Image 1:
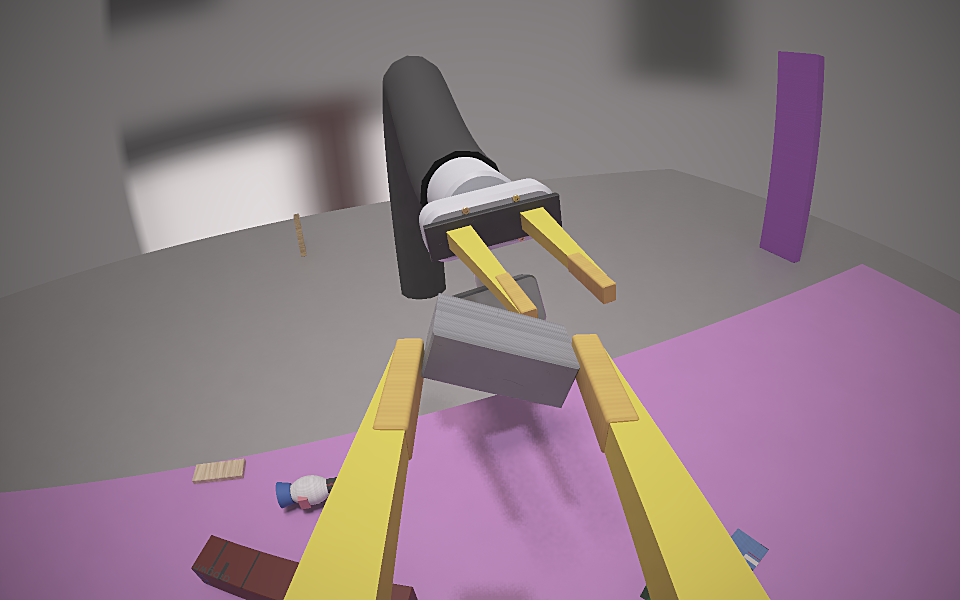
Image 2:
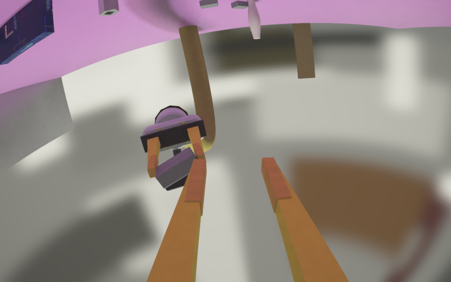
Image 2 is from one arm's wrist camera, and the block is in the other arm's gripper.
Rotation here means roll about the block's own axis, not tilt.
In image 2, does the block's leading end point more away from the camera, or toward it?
toward
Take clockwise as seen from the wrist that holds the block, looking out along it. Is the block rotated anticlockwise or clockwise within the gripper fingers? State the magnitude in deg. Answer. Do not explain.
17° clockwise
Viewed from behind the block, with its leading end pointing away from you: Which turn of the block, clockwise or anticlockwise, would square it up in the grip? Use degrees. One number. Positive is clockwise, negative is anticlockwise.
-17
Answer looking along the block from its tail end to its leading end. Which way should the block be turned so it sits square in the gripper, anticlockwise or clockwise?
anticlockwise
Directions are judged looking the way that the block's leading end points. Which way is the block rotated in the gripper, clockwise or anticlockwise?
clockwise
